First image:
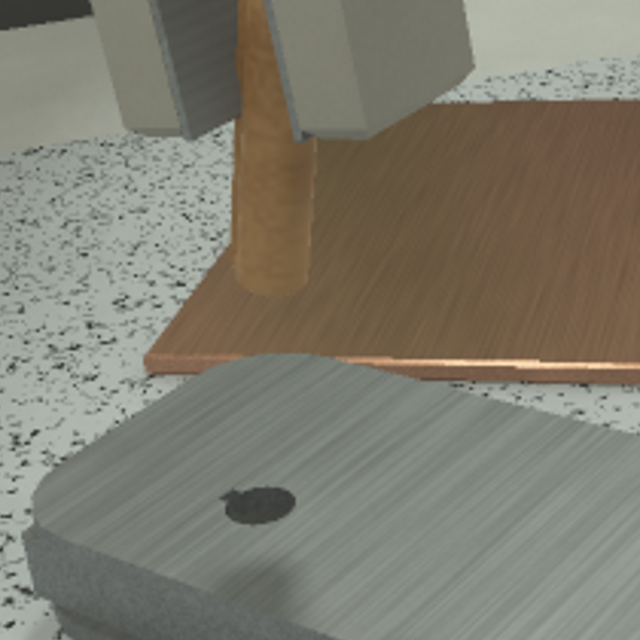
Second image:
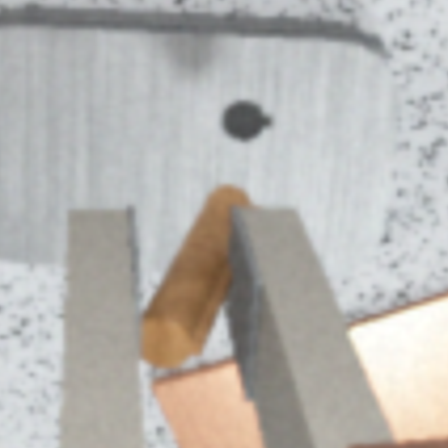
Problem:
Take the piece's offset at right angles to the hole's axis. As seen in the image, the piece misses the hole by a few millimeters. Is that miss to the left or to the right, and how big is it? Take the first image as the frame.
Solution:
To the right, 5.6 mm
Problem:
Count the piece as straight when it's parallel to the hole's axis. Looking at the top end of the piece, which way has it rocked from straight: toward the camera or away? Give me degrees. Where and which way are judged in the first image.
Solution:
Toward the camera, 9°
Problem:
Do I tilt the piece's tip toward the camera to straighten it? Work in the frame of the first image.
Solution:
Yes.
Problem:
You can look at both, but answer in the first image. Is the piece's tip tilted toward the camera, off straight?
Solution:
No.
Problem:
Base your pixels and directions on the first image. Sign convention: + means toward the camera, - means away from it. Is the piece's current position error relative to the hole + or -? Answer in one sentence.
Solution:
The error is -.
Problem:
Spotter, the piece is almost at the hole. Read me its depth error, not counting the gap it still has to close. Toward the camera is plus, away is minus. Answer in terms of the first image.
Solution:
-1.4 mm
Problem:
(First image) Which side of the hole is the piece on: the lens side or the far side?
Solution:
the far side
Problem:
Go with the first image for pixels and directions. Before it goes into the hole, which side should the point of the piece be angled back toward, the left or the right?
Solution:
It should be angled back toward the right.
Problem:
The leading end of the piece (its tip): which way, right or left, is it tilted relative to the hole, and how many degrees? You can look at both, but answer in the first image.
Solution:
Left, 9°
